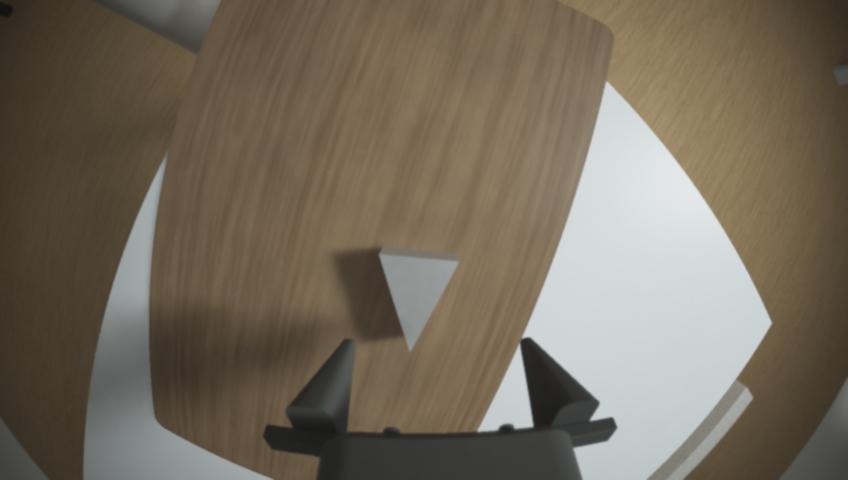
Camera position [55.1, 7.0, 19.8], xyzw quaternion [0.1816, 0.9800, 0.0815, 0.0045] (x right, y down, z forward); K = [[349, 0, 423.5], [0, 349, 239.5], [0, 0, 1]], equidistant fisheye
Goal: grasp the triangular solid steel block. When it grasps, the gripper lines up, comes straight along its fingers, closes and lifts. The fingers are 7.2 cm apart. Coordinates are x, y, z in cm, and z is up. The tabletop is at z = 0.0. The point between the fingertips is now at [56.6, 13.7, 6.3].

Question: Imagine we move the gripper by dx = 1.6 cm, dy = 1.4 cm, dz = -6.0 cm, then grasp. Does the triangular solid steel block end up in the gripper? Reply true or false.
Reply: true

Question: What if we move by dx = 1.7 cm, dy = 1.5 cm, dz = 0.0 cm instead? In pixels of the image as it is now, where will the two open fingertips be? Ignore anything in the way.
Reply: [335, 381] and [493, 381]

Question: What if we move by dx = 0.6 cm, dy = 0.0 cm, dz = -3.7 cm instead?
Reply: [356, 316] and [491, 316]

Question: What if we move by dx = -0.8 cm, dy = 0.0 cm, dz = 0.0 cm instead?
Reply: [372, 337] and [537, 334]

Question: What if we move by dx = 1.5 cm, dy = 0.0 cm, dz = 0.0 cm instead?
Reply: [324, 353] and [487, 354]
